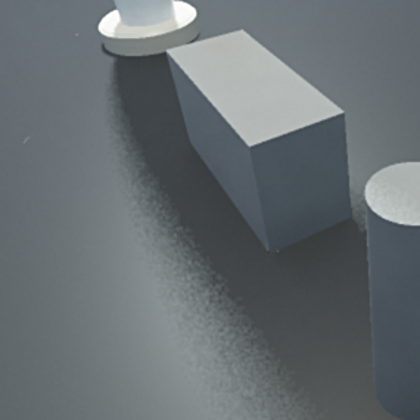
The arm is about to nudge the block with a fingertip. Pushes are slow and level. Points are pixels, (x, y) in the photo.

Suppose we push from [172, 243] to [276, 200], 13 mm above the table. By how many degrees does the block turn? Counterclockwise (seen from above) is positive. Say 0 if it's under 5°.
36
